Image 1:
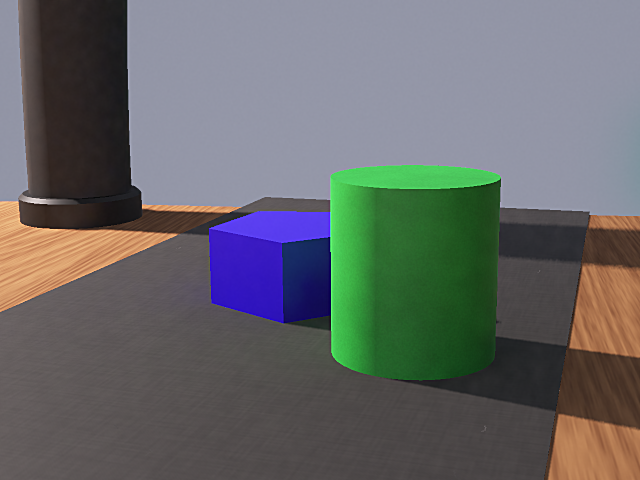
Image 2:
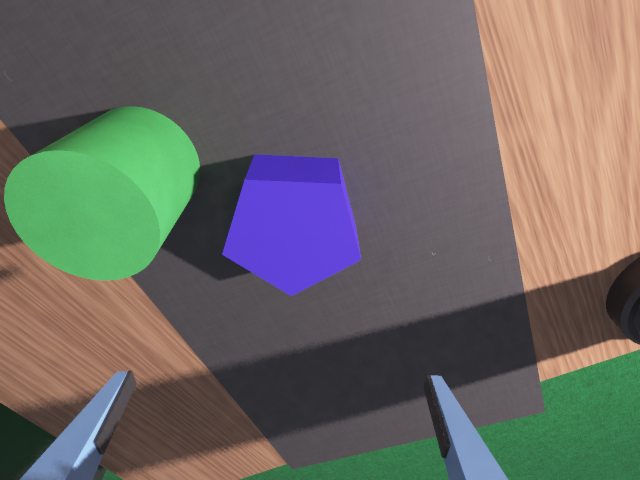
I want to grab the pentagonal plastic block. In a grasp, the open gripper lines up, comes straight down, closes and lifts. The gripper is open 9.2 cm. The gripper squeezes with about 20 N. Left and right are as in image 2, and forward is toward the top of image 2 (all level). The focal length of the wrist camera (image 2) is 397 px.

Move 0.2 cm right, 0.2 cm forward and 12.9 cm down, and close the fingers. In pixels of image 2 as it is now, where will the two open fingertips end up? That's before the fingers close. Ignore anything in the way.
[223, 194] and [379, 197]

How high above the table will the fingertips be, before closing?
2.0 cm

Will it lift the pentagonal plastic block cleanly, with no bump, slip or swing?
Yes

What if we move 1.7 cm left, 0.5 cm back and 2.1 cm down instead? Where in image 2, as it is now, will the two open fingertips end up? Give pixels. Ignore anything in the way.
[114, 337] and [363, 340]

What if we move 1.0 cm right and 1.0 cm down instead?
[177, 350] and [447, 354]

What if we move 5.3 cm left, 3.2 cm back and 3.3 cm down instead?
[59, 362] and [273, 365]

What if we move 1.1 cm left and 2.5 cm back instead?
[120, 424] and [383, 427]

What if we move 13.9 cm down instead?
[224, 189] and [373, 192]
